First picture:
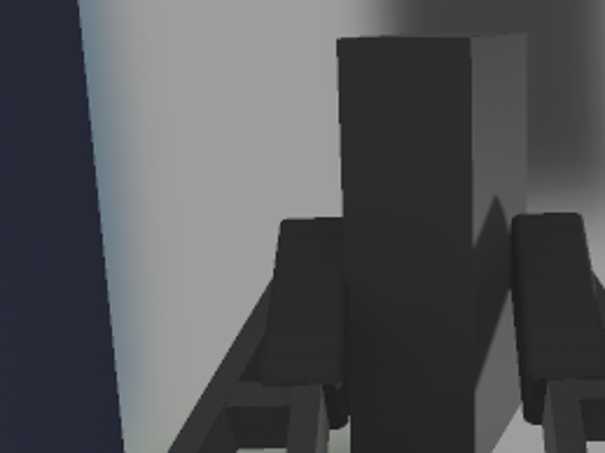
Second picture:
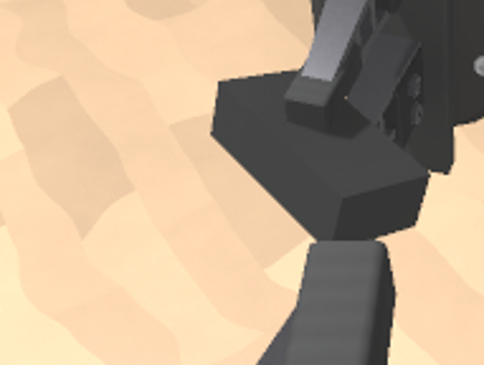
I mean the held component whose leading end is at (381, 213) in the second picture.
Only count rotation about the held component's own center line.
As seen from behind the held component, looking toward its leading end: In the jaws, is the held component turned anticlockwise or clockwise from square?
anticlockwise
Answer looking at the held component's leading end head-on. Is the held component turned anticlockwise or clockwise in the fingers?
clockwise
